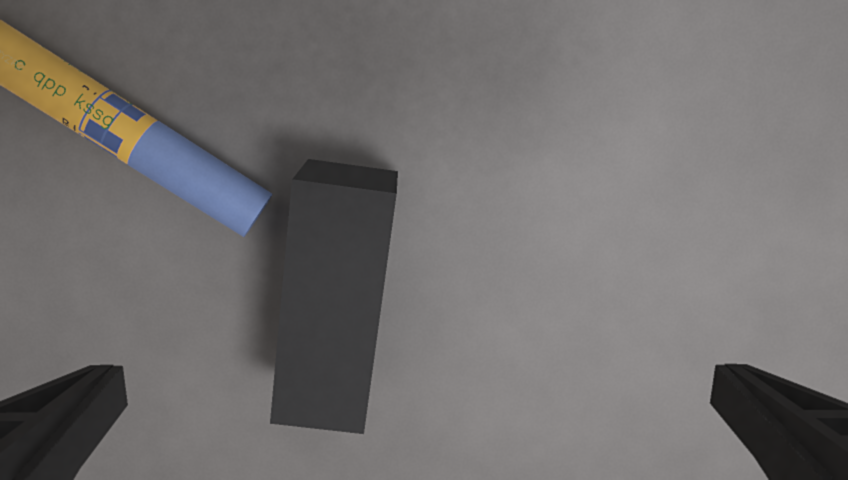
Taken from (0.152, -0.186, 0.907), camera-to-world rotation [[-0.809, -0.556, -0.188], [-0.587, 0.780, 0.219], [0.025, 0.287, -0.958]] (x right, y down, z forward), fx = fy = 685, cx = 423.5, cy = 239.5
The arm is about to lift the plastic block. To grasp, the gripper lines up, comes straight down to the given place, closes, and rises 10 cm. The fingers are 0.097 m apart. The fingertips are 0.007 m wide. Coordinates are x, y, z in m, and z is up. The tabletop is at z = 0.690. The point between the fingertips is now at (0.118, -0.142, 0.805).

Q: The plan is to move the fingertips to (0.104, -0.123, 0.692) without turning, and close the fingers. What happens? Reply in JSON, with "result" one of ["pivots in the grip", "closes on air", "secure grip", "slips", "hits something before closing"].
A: {"result": "secure grip"}
